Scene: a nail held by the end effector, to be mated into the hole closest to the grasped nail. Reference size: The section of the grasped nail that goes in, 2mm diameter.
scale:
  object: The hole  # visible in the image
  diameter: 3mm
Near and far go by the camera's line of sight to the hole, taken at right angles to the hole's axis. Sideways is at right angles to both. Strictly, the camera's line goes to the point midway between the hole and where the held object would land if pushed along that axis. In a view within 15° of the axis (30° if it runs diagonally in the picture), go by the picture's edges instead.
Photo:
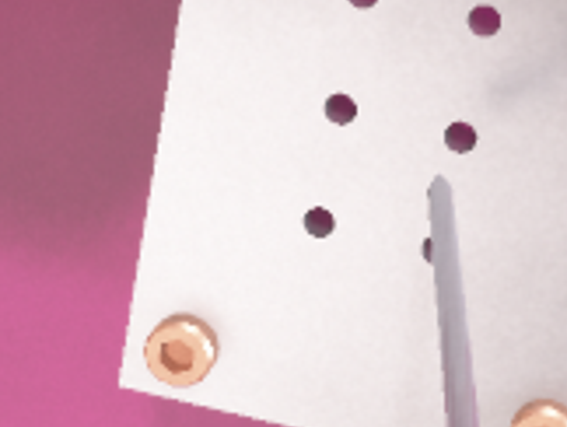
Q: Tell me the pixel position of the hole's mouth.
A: (460, 137)

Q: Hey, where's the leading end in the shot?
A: (438, 174)

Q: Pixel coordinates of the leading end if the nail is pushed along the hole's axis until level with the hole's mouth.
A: (459, 137)

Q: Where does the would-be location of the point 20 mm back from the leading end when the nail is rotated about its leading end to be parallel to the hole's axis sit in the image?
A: (377, 280)

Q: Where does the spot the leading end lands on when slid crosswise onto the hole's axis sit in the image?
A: (438, 174)

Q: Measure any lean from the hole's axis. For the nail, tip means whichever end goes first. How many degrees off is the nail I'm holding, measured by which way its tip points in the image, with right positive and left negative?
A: -15°

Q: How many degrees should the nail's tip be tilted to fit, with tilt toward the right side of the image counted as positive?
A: 15°
